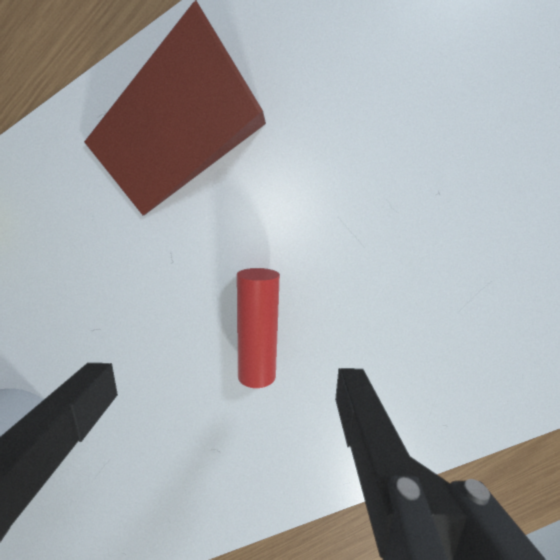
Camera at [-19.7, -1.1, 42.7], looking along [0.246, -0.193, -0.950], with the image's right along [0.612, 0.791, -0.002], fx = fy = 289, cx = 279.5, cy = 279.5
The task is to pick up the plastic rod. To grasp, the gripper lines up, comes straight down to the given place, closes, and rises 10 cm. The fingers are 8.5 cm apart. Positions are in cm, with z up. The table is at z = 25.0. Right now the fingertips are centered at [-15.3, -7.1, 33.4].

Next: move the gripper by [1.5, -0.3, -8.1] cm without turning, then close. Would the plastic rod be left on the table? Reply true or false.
false
